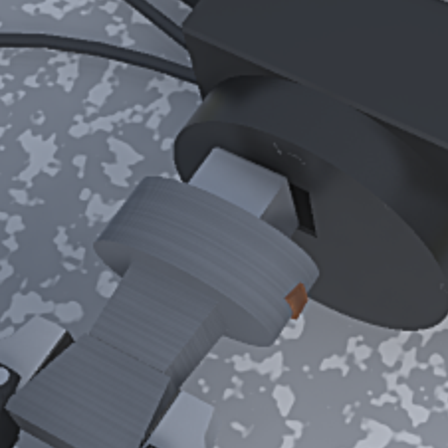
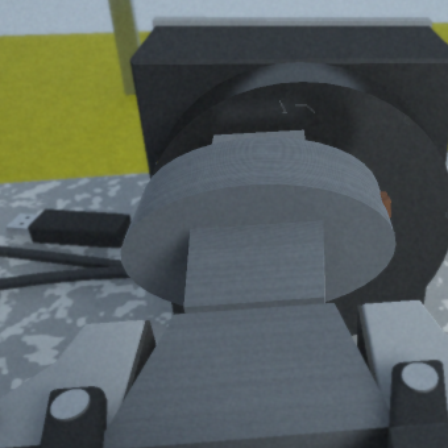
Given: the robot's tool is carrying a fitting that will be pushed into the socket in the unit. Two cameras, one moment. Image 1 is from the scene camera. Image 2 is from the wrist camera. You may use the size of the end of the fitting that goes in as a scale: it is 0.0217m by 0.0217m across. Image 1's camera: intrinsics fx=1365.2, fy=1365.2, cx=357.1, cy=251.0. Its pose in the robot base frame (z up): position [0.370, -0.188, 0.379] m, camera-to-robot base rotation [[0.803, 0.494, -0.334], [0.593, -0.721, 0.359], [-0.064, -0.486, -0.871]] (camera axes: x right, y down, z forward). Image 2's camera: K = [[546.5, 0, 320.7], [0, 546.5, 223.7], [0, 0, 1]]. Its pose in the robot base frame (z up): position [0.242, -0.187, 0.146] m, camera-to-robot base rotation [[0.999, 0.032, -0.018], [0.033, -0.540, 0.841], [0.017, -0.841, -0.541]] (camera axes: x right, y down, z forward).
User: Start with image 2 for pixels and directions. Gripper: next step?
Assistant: Roll the fitting 3° clockwise, as seen from its rear end. Shift the fitting 1.4 mm right and 11.2 mm away from the camera. Then slide it straight in.
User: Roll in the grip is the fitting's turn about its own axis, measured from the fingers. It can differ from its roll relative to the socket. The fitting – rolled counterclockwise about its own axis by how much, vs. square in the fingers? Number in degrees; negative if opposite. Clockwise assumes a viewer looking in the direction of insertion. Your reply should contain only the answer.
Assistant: 0
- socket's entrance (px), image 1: [274, 197]
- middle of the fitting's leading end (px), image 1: [258, 184]
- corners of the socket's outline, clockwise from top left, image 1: [233, 158], [305, 192], [313, 235], [245, 202]
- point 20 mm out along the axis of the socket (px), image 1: [233, 255]
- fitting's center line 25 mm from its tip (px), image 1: [205, 259]
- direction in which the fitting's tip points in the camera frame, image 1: [0.50, -0.77, 0.39]
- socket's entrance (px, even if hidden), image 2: [267, 201]
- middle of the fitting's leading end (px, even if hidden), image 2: [263, 170]
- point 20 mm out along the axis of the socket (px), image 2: [266, 243]
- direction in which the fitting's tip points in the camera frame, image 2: [-0.07, -0.54, 0.84]
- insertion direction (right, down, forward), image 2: [-0.07, -0.54, 0.84]
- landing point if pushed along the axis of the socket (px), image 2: [263, 163]
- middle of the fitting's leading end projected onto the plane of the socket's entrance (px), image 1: [266, 173]
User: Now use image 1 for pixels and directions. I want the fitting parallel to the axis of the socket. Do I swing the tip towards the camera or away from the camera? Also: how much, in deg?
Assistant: 0°
